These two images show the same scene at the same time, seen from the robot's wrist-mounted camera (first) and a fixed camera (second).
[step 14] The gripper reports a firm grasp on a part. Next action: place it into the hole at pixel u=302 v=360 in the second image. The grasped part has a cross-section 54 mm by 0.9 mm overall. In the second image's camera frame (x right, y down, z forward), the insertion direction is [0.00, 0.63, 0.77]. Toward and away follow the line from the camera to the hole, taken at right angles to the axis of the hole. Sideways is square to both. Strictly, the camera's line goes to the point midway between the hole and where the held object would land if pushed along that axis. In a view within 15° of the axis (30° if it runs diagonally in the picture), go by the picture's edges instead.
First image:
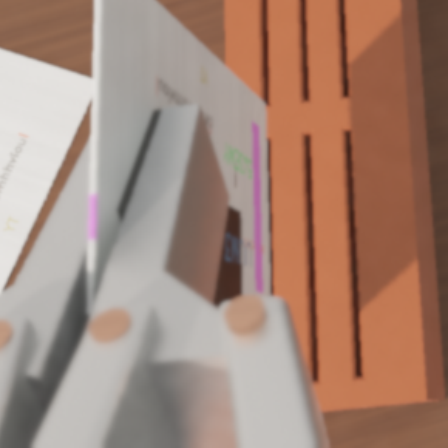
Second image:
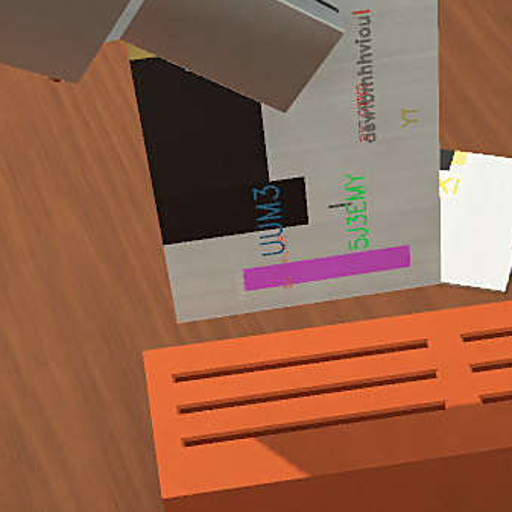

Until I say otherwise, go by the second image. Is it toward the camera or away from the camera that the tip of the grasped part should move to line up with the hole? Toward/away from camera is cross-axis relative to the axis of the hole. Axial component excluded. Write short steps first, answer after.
The second image: leading end at (310, 302), hole at (302, 360)
The first image: leading end at (267, 232), hole at (269, 256)
Let g be the gap along the axis, d the offset away from the second image's camera, and s the offset to the right in the second image
s ≈ 2.4 mm
In the second image it looks 11.5 mm out along the axis: 0.71 g + 0.7 d = 11.5
In the first image it looks 2.7 mm out along the axis: 0.28 g + 0.87 d + 0.4 s = 2.7
Solving: g = 20.8 mm, d = -4.7 mm
Answer: away
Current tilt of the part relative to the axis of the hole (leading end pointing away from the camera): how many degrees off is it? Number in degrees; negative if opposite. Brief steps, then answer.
Leading end at (310, 302)
30 mm back along its center line: (298, 184)
If it were straight, that would be at (302, 184)
The difference has a component of 0.3 px away from the camera
At about 3.4 px/mm, that's 0.3 / 3.4 = 0.1 mm
Its tail end leans asin(0.1 / 30) = 0° that way
Answer: 0
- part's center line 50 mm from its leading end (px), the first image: (187, 192)
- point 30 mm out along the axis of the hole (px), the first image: (230, 237)
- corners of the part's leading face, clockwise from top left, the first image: (262, 110), (266, 110), (272, 362), (268, 363)
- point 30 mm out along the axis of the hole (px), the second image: (294, 253)
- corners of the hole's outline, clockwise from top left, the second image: (178, 375), (423, 341), (424, 345), (179, 380)
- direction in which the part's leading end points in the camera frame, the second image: [0.02, 0.63, 0.77]
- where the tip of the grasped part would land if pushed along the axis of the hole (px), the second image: (315, 375)
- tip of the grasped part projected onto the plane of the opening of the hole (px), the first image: (290, 245)
